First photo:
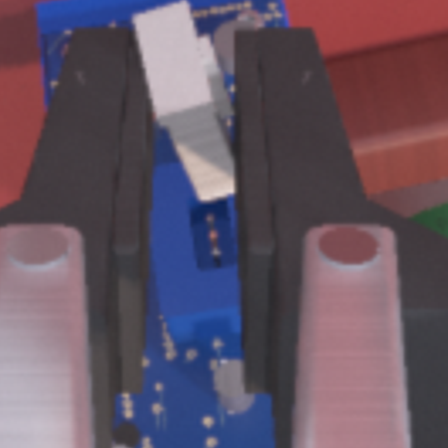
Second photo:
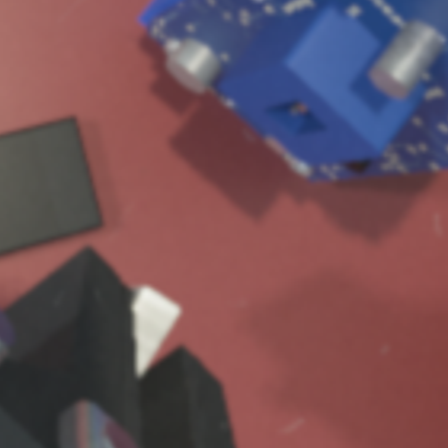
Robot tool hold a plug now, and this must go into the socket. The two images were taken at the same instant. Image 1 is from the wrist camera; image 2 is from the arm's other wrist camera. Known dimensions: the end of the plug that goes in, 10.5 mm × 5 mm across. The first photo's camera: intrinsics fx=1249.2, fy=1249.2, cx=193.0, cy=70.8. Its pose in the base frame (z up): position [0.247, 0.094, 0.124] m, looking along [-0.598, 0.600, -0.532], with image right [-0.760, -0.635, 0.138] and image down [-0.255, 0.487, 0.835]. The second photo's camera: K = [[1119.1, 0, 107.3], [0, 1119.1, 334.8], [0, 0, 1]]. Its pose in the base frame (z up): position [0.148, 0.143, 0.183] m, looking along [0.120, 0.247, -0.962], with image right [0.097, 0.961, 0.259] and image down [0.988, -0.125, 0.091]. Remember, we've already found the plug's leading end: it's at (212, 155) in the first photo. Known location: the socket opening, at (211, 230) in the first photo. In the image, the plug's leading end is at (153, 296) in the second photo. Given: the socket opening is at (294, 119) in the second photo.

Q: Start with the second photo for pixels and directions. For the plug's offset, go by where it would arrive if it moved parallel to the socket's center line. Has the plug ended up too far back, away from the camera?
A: No

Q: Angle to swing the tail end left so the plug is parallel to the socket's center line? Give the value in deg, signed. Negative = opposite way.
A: 6

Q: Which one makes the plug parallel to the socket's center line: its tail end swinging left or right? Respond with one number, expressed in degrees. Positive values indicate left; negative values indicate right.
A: 6

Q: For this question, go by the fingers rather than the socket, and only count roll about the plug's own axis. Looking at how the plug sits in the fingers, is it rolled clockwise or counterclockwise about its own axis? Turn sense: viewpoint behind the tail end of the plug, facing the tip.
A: Counterclockwise

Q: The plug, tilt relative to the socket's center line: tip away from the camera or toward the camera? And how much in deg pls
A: 2 deg toward
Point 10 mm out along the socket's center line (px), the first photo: (205, 197)
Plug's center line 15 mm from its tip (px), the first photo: (184, 88)
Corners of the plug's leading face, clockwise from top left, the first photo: (181, 122), (223, 109), (245, 190), (200, 203)
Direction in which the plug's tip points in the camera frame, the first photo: [0.20, 0.51, 0.84]
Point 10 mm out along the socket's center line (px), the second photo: (246, 182)
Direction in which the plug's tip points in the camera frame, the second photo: [0.52, -0.85, 0.06]
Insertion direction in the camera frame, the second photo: [0.61, -0.79, 0.09]
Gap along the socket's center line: 28.8 mm
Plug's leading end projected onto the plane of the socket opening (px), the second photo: (299, 105)
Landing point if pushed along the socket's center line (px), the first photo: (230, 258)

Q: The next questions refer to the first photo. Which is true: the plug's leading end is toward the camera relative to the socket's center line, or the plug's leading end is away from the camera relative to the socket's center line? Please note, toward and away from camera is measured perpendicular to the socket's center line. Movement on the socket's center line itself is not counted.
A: Toward

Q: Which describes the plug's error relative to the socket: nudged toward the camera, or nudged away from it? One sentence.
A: It's nudged toward the camera.
